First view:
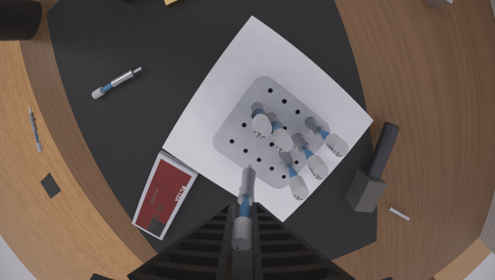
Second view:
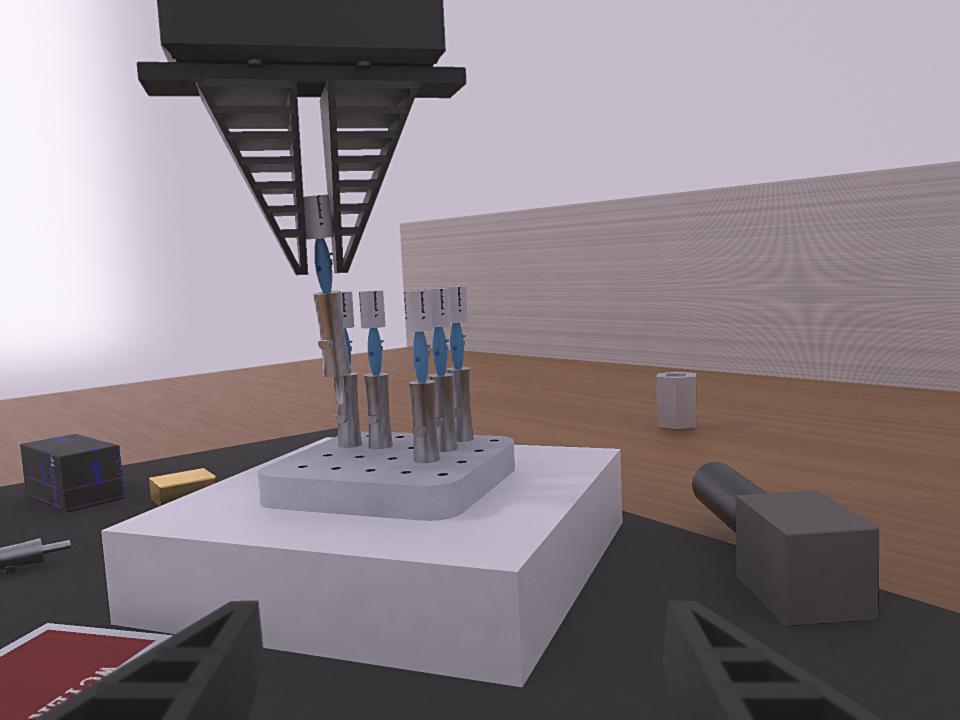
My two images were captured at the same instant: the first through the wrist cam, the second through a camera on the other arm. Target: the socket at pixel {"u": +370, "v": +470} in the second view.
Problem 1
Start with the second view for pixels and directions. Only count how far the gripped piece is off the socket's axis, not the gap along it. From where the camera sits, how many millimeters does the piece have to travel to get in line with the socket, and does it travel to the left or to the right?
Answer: 9 mm, to the right
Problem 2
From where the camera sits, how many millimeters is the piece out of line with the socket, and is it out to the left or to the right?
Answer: 9 mm, to the left
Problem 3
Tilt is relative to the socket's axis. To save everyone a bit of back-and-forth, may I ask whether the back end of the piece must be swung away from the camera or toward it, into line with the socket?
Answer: Away
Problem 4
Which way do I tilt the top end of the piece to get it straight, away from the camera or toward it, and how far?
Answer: Away from the camera, 4 degrees
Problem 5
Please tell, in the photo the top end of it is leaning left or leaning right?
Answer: left
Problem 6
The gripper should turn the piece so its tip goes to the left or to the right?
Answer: So the tip goes to the left.
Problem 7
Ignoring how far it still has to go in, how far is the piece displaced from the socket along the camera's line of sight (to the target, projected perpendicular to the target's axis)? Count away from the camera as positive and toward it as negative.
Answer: +5 mm
